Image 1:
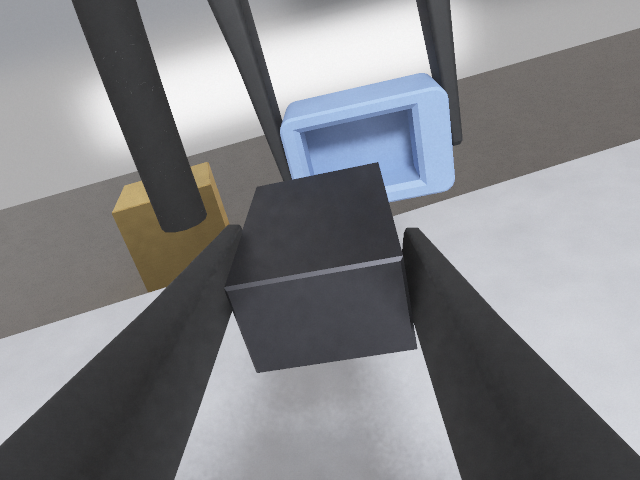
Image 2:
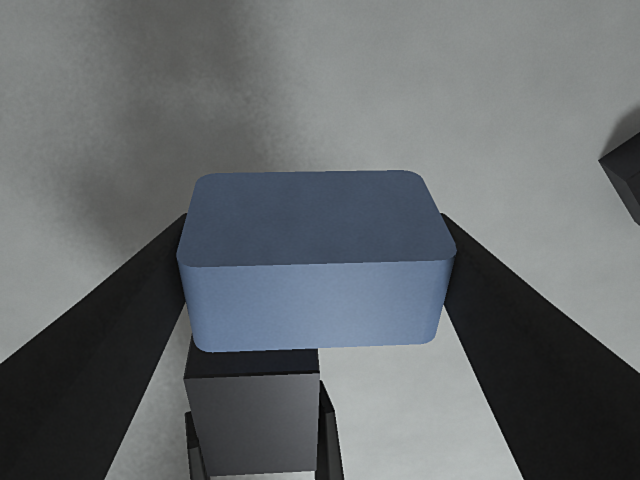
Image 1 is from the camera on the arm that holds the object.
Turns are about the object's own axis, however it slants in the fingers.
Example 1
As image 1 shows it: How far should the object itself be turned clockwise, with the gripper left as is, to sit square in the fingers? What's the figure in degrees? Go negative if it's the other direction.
13

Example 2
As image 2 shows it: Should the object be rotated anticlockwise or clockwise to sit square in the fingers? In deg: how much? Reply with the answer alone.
Anticlockwise, 13°

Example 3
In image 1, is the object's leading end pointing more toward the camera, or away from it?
Away
